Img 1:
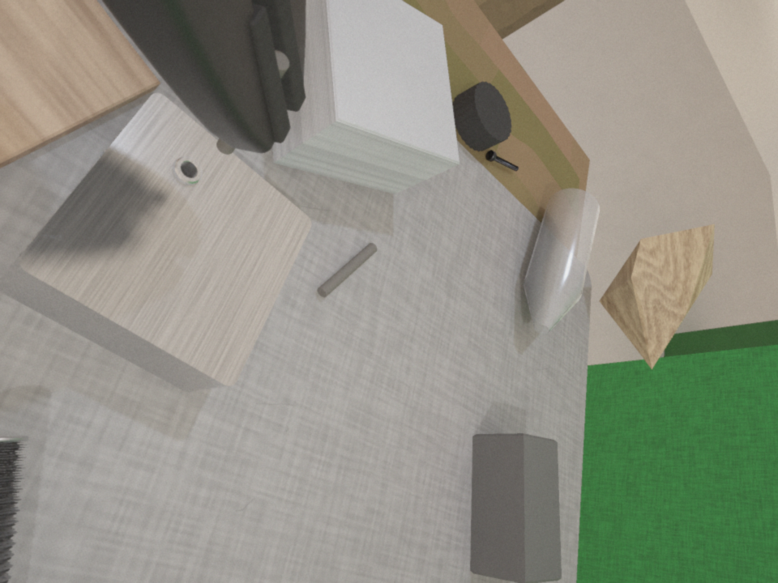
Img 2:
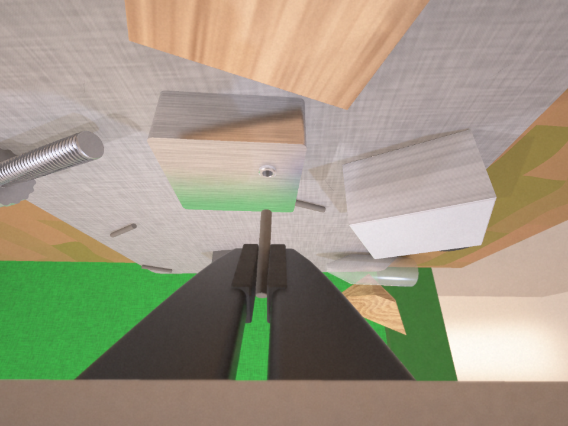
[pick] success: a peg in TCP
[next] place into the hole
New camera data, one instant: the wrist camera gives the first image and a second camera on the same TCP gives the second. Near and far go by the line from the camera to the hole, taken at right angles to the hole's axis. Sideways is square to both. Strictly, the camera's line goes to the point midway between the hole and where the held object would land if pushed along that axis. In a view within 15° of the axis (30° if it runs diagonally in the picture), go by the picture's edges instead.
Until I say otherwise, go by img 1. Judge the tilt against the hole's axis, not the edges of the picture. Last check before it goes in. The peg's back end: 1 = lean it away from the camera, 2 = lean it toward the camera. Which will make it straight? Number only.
1
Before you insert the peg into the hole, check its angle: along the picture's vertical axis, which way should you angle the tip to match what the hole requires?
Up
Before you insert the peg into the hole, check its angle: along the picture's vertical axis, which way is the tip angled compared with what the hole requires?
Down
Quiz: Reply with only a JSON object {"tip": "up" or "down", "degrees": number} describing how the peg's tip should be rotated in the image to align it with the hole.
{"tip": "up", "degrees": 10}
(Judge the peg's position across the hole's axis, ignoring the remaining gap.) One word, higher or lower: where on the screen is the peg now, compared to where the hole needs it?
lower
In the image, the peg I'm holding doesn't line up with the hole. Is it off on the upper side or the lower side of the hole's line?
lower
